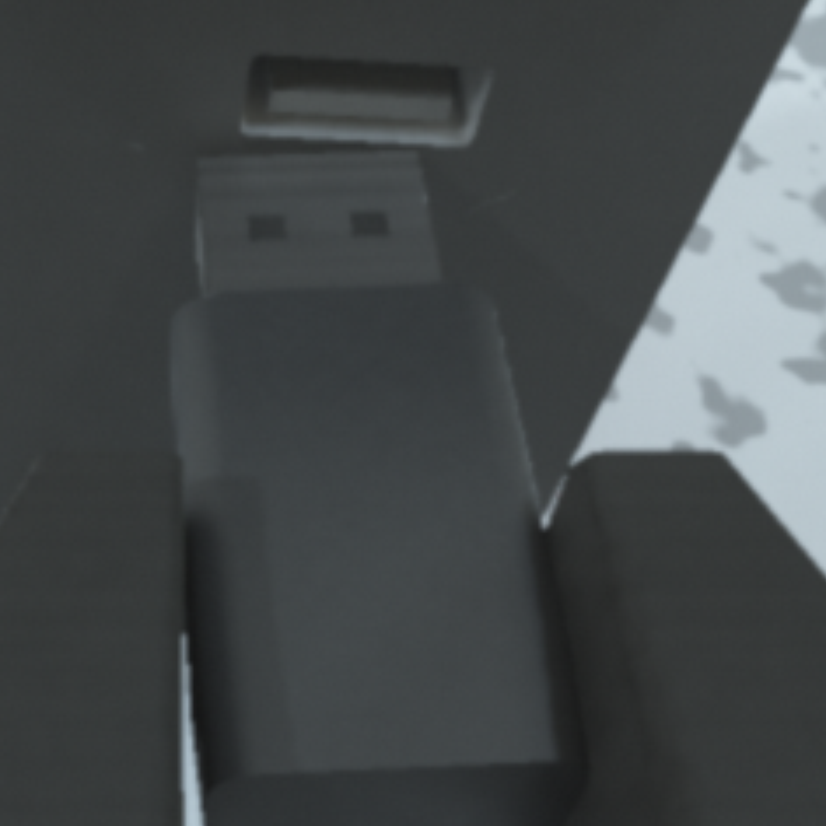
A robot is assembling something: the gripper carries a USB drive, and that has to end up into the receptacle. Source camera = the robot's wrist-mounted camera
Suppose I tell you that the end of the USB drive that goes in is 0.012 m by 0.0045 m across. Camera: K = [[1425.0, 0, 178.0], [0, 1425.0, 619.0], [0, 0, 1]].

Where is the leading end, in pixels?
(304, 183)
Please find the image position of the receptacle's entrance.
(364, 101)
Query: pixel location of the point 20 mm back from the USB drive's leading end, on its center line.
(344, 474)
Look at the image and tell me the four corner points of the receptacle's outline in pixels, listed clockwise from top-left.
(251, 53), (495, 68), (470, 146), (239, 133)
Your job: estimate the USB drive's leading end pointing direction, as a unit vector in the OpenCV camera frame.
[-0.05, -0.85, 0.52]
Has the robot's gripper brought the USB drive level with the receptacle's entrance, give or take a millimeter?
Yes
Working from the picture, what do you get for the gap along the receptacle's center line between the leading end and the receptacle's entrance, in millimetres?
0
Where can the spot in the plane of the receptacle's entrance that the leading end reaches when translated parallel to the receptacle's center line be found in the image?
(304, 179)
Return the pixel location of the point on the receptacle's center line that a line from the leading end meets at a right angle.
(365, 106)
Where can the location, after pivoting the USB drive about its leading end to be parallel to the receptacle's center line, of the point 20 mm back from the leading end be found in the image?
(330, 476)
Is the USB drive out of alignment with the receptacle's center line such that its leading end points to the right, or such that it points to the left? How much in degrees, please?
2 degrees left
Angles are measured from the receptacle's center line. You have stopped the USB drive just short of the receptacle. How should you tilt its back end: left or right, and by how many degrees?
Left, 2°
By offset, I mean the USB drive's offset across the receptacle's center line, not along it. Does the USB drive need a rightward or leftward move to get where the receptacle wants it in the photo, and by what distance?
Rightward, 4 mm
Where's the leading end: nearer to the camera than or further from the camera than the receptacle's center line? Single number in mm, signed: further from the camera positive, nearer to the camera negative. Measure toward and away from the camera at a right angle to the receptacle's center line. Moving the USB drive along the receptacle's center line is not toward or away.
5
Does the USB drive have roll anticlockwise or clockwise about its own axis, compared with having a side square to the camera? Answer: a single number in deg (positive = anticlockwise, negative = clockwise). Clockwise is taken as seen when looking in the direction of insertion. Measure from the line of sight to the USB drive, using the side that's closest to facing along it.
-10
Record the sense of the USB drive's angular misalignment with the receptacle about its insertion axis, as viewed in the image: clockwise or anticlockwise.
anticlockwise
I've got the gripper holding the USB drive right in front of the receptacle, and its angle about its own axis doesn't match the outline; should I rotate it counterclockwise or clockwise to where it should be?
Rotate it 5° clockwise.
